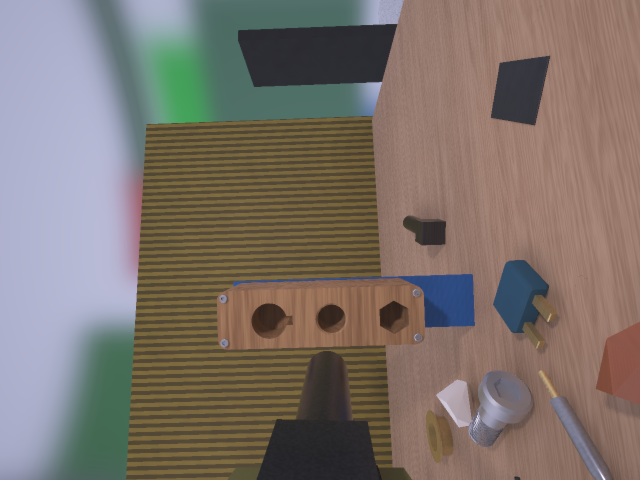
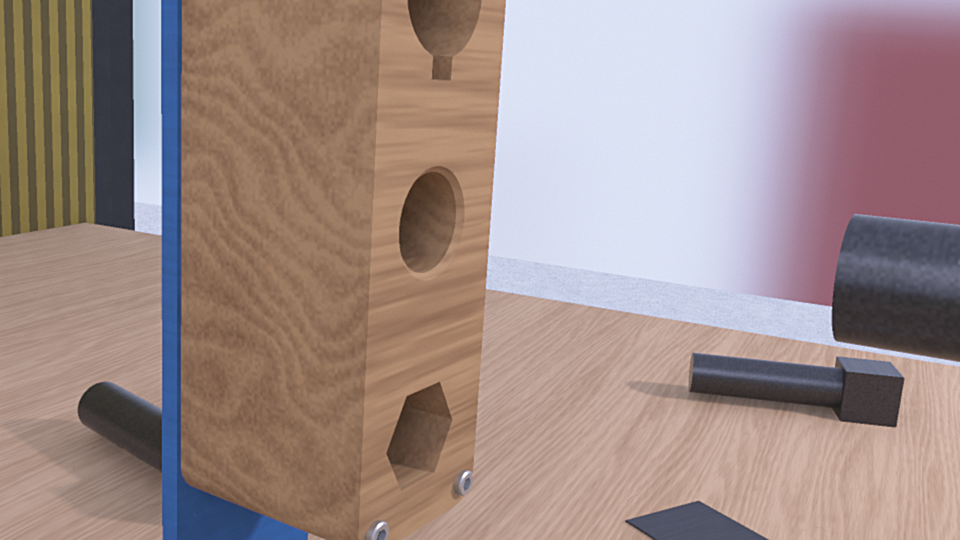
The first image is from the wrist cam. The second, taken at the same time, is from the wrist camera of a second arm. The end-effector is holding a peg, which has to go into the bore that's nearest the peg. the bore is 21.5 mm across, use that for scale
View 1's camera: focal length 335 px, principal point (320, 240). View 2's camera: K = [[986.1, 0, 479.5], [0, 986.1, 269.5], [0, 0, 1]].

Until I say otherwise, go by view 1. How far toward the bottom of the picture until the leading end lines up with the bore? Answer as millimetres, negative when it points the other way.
-7
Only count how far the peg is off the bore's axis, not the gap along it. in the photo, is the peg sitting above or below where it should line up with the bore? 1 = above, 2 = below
2
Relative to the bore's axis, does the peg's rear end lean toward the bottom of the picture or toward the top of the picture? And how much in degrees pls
up, 1°
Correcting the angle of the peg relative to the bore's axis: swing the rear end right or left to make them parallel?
right
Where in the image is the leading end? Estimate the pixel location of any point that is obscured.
(327, 371)
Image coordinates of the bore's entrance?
(331, 319)
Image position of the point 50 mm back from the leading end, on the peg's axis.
(324, 423)
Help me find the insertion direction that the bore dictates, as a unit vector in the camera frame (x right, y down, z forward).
[0.01, 0.01, 1.00]
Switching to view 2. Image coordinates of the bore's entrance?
(433, 223)
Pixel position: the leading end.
(846, 278)
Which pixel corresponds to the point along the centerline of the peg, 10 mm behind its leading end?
(914, 287)
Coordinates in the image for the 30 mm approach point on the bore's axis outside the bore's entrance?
(560, 246)
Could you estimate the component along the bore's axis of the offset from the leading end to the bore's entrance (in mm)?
84 mm
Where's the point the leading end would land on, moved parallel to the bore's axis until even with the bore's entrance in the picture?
(414, 205)
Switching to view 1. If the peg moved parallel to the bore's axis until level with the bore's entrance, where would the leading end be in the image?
(326, 328)
